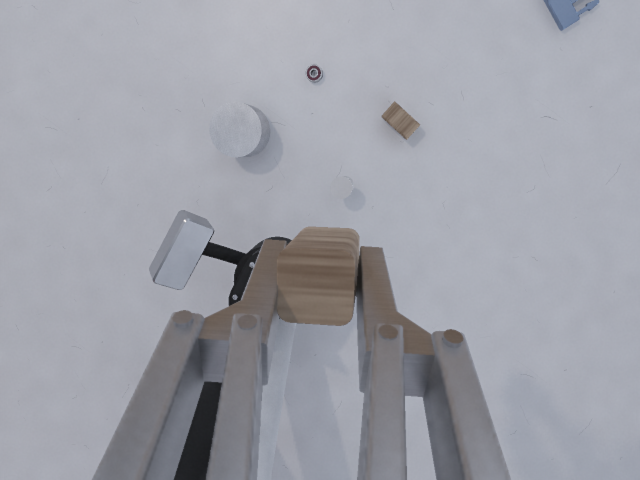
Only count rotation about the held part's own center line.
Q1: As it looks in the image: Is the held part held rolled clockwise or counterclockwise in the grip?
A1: Counterclockwise

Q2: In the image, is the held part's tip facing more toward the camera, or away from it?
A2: Away
